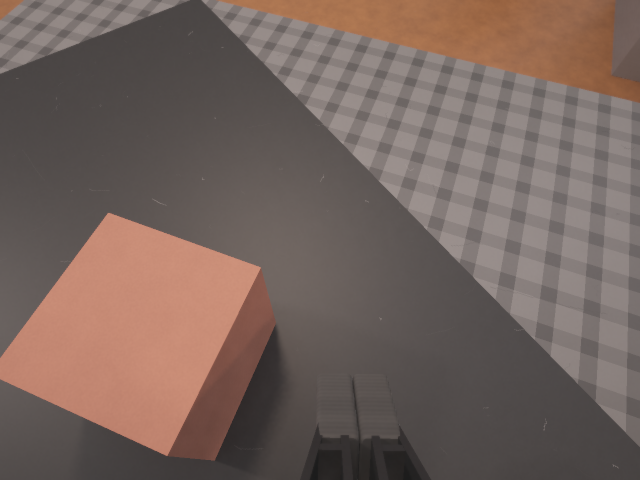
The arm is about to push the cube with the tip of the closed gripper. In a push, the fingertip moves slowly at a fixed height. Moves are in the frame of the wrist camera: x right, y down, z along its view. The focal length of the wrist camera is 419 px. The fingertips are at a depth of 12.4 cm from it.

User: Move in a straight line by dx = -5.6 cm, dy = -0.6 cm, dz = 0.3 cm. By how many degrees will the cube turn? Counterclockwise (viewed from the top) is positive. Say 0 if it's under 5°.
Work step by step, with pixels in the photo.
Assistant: The push goes from [351, 395] to [166, 372].
In the photo, it goes mostly left.
The center of mass is at [164, 342]. Projected to the push's height, it's at [140, 322].
The push's line passes below the center of mass.
Pushing left, below the center of mass, turns it clockwise.
Answer: -17

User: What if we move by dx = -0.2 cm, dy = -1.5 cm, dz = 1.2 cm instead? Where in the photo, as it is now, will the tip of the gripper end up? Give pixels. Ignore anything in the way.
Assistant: [342, 335]

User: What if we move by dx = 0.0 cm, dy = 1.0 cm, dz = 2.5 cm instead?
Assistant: [346, 399]
